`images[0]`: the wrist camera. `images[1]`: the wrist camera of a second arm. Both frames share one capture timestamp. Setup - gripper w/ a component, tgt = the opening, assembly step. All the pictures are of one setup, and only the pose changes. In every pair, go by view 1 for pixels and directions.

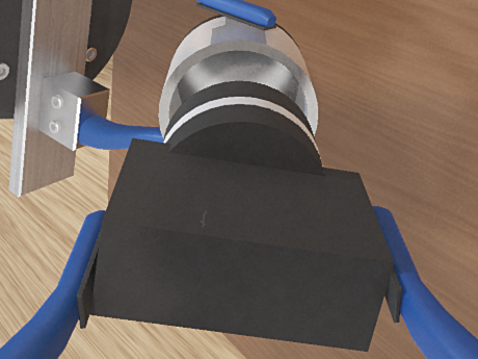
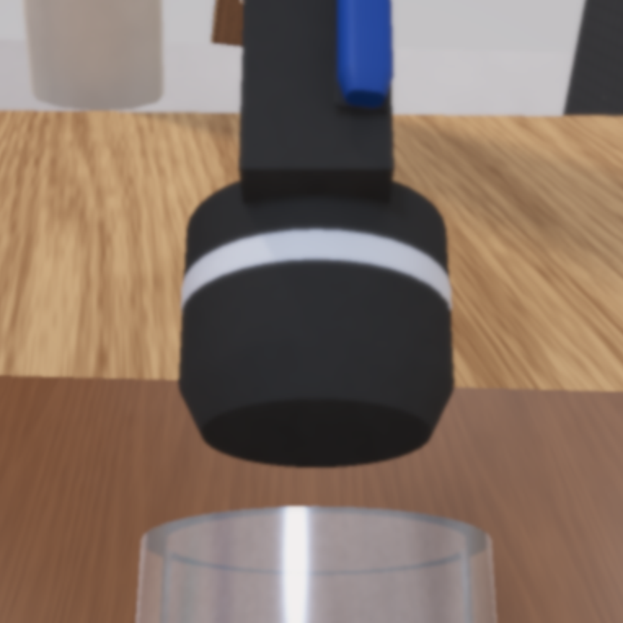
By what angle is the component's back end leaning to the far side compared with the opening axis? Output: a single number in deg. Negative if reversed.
0
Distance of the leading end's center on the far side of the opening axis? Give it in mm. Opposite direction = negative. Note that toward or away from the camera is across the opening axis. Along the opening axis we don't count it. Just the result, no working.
0.0
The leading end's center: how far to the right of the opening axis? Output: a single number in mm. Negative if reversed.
0.0
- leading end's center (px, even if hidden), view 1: (238, 140)

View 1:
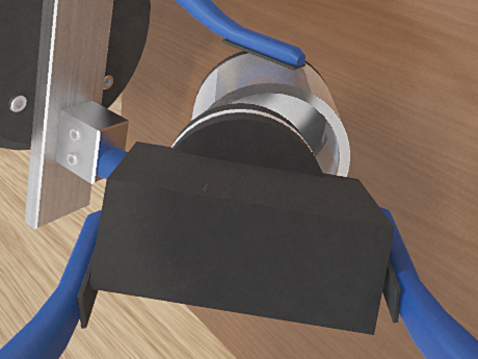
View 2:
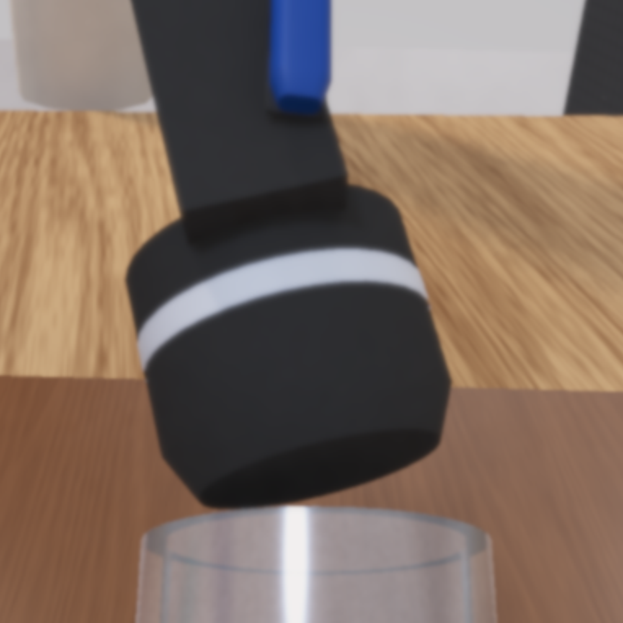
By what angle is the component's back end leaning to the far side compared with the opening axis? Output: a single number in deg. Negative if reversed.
-14
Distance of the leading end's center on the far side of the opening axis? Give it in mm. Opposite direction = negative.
-1.0
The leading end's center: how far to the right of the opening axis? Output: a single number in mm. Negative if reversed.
-6.0
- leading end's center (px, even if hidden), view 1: (240, 171)

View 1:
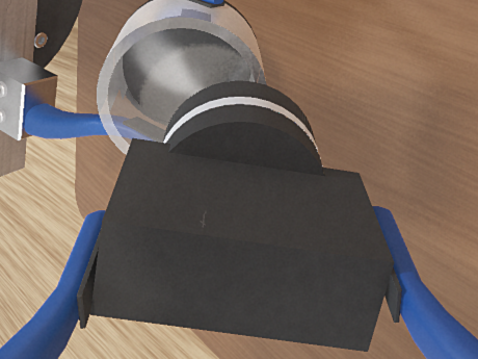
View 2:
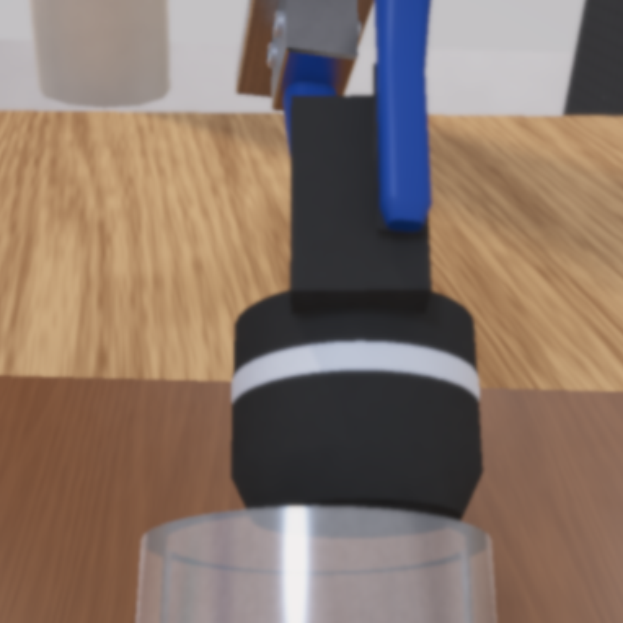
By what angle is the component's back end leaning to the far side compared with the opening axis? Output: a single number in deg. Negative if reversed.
0
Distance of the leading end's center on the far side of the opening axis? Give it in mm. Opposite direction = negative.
6.3
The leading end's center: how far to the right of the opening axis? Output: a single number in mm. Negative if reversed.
11.5
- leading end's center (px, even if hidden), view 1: (238, 140)
